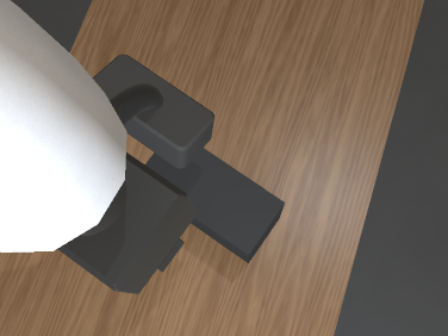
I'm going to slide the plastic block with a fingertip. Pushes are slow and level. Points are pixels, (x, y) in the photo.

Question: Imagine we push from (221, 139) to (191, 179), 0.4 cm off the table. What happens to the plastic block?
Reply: It slides, and turns counterclockwise by about 15° (seen from above).

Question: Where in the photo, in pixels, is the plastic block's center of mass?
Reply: (213, 199)

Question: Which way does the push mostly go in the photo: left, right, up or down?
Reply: down
